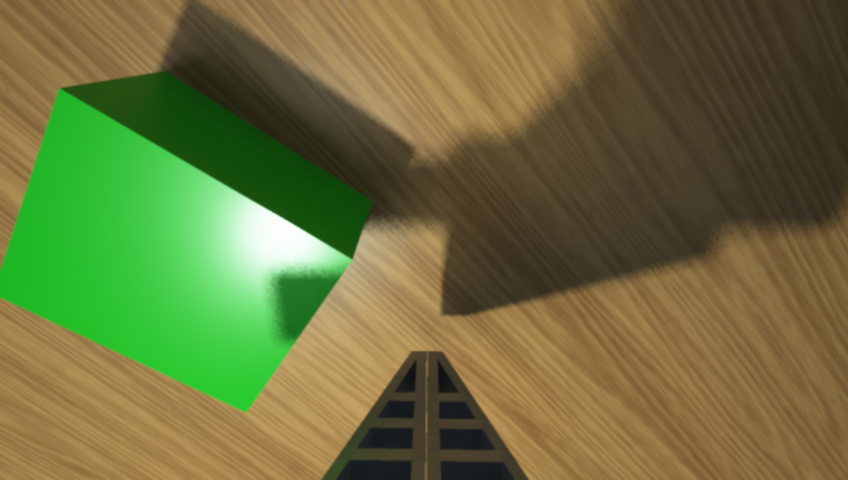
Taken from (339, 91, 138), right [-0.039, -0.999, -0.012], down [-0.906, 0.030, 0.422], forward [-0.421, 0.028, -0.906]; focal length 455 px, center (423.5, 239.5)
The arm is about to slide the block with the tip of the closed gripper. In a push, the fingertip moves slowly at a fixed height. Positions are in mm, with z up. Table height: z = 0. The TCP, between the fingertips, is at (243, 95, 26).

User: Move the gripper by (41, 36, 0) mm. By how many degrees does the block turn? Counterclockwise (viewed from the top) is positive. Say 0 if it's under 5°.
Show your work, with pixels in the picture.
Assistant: The push goes from (427, 368) to (290, 254).
In the picture, it goes mostly left.
The center of mass is at (205, 241). Projected to the push's height, it's at (197, 249).
The push's line passes above the center of mass.
Pushing left, above the center of mass, turns it counterclockwise.
Answer: 17
